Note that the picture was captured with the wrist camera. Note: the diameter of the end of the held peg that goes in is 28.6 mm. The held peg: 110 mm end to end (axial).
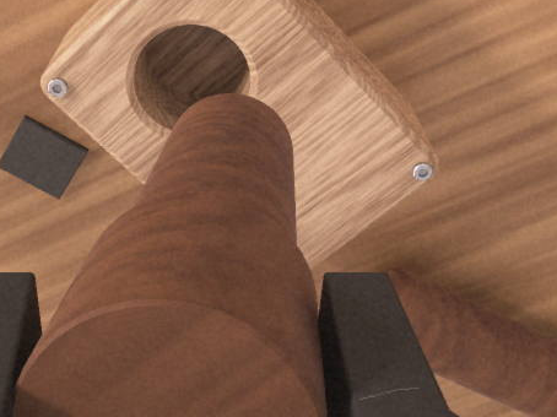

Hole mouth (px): (191, 83)
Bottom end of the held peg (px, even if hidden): (230, 152)
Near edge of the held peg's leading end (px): (234, 99)
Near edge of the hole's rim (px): (194, 26)
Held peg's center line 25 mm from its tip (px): (222, 187)
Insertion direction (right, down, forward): [0.06, -0.41, 0.91]
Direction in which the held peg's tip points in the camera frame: [0.12, -0.24, 0.96]
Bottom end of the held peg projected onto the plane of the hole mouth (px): (230, 84)

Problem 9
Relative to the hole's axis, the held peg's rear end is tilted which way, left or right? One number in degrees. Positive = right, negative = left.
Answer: -4.2

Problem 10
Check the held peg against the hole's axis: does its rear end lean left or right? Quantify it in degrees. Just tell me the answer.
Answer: 4.2° left

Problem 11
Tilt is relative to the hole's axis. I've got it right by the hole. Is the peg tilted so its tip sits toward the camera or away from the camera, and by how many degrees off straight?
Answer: Tip away from the camera, 9.5°
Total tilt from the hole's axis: 10.4°
